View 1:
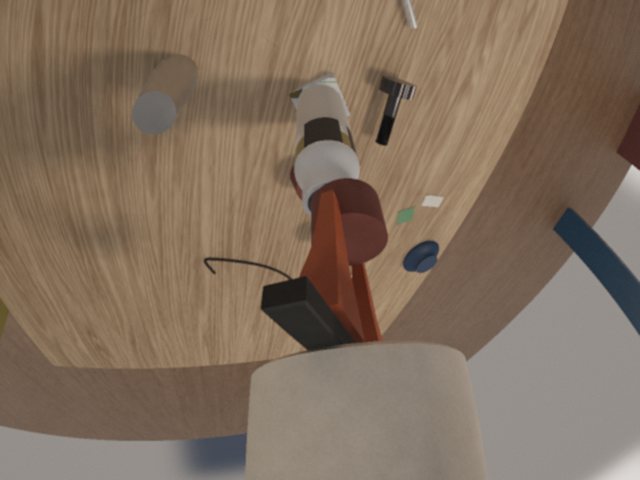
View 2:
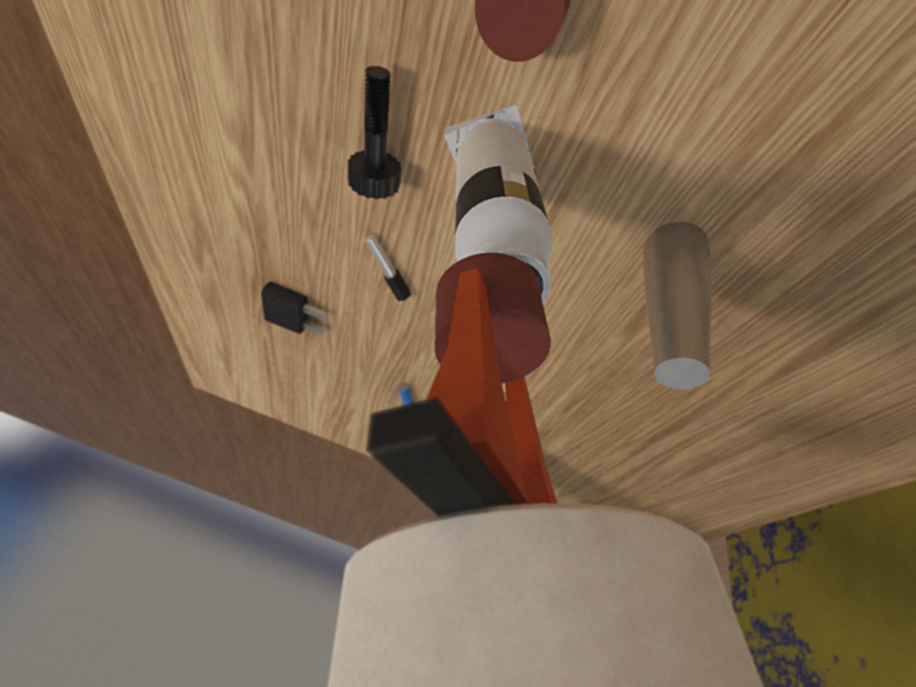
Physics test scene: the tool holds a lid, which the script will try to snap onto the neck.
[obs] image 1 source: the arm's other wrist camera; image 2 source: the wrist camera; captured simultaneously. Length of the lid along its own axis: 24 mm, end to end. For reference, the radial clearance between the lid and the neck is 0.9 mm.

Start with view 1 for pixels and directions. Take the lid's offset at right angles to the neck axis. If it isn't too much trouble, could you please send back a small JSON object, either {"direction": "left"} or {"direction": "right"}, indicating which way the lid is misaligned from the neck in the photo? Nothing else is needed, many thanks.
{"direction": "right"}

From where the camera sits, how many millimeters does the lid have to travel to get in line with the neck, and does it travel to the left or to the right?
7 mm, to the left

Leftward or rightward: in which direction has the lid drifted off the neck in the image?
Rightward

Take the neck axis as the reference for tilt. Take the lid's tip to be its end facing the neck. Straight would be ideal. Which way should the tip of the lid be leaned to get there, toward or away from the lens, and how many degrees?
Toward the lens, 4°
